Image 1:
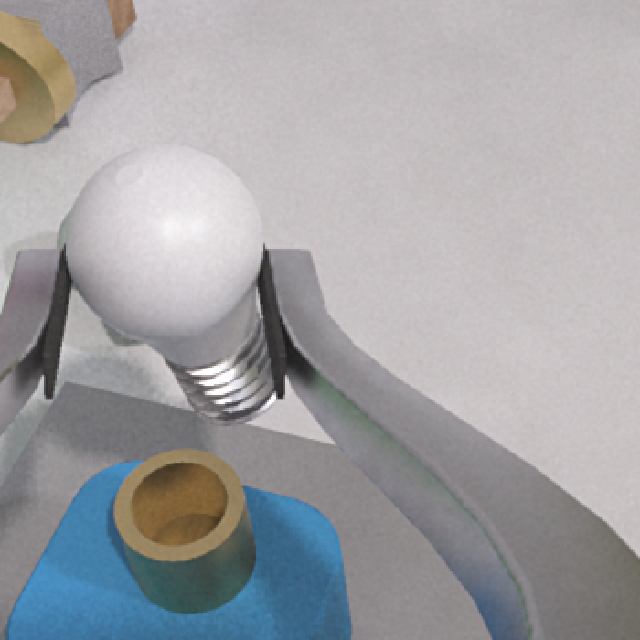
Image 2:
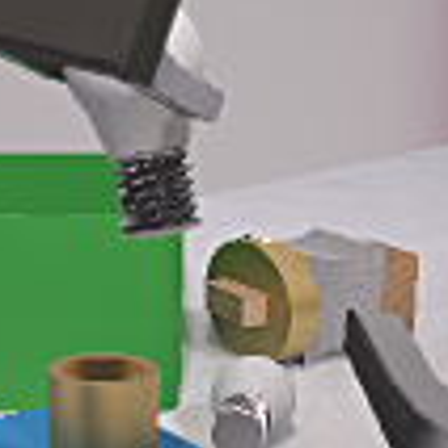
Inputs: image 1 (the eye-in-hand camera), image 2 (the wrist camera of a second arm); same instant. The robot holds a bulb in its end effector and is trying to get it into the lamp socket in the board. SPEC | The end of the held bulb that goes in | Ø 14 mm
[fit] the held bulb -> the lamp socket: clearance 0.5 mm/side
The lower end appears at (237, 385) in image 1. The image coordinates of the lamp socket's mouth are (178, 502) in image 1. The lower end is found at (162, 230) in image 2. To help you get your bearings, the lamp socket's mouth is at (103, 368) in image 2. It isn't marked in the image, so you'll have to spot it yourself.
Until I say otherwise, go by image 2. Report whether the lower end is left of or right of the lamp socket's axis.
right

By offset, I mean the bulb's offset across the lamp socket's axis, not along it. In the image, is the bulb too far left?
No

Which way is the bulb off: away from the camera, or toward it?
toward

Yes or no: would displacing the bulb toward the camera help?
No

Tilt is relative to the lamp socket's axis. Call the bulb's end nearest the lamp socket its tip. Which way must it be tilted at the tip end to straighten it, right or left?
left

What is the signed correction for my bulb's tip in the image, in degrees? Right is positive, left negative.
-10°

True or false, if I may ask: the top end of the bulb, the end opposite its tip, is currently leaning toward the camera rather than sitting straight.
False

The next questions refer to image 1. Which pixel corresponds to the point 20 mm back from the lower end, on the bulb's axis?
(189, 291)

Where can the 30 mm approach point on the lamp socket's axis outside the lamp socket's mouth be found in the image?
(141, 373)

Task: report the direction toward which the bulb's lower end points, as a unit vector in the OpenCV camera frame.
[0.34, 0.67, 0.66]

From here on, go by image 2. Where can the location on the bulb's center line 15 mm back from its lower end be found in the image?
(147, 143)

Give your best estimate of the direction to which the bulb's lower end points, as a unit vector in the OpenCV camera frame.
[0.17, 0.97, 0.16]

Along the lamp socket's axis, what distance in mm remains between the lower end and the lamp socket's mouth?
27.0 mm

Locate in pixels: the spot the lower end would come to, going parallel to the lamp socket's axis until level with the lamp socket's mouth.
(159, 383)

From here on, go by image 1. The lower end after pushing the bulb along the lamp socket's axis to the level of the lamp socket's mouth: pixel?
(261, 501)

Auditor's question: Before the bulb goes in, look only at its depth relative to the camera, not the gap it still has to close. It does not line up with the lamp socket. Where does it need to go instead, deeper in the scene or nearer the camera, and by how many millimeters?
Deeper in the scene, 3.4 mm
